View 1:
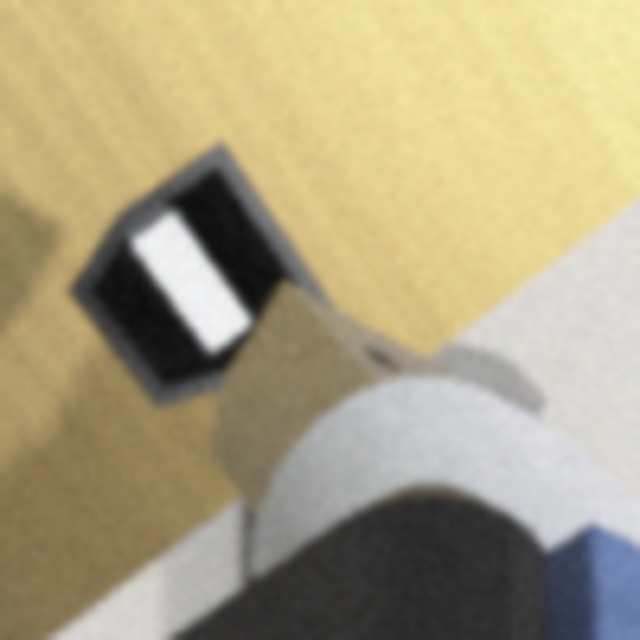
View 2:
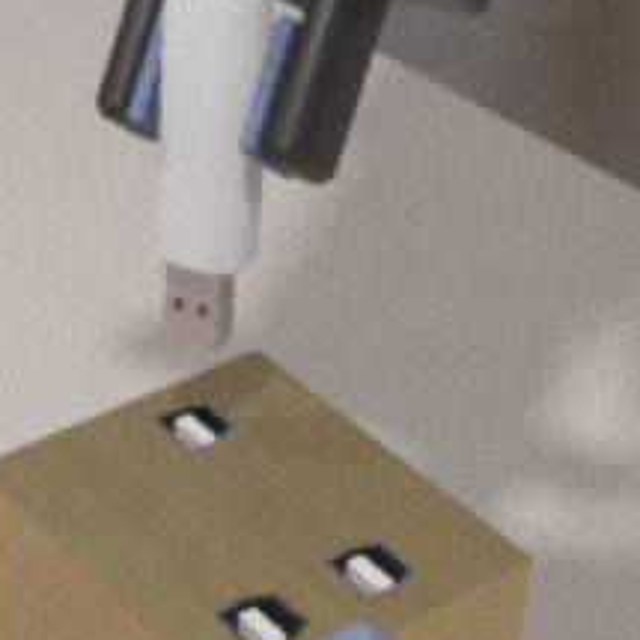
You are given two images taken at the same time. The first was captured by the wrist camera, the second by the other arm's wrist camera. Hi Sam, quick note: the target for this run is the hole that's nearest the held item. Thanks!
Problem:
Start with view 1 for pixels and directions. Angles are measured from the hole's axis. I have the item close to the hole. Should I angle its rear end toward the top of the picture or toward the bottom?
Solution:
Top
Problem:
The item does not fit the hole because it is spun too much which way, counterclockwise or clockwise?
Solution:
counterclockwise
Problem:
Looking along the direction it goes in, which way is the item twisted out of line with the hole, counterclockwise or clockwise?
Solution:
It's twisted 25° counterclockwise out of line.
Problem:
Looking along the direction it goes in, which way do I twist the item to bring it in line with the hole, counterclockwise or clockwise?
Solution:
Twist it 25° clockwise.
